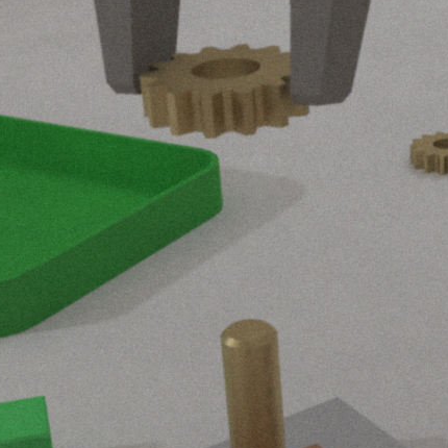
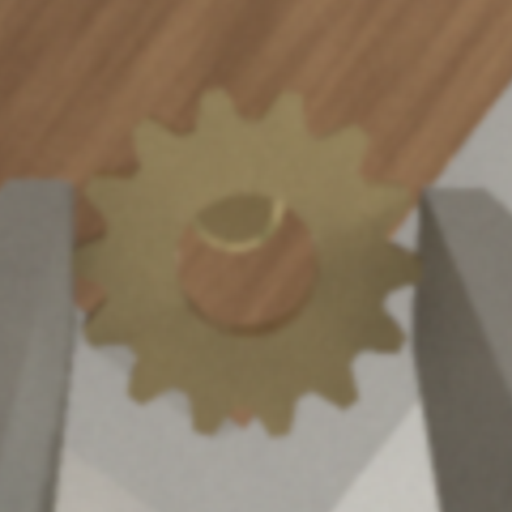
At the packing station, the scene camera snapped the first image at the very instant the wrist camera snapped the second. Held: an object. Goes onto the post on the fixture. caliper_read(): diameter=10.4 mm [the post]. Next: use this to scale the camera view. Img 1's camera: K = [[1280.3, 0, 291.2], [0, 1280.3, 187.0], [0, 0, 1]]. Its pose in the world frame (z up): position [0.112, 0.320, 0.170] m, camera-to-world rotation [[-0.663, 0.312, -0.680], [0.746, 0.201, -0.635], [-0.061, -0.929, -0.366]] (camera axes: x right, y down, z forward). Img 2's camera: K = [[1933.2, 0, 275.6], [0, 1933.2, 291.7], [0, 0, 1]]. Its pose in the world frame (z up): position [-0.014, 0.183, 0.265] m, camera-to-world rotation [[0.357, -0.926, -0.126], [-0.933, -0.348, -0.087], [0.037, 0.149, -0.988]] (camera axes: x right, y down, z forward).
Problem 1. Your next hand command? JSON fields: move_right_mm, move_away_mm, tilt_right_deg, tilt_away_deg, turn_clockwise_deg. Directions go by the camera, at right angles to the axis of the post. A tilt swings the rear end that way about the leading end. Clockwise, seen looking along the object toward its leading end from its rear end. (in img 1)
{"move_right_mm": 0.1, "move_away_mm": -0.1, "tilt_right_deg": 0, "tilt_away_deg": 1, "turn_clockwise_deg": 0}
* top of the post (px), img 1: [248, 329]
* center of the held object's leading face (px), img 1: [229, 108]
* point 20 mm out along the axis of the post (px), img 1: [240, 228]
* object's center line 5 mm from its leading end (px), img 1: [226, 80]
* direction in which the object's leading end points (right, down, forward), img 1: [0.07, 0.92, 0.38]
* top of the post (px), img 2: [235, 204]
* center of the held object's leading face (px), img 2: [245, 256]
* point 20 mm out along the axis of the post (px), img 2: [238, 226]
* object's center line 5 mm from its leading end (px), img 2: [246, 263]
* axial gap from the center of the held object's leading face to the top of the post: 42.0 mm
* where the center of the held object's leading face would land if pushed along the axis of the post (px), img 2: [236, 204]
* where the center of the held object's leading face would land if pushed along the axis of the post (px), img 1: [247, 329]
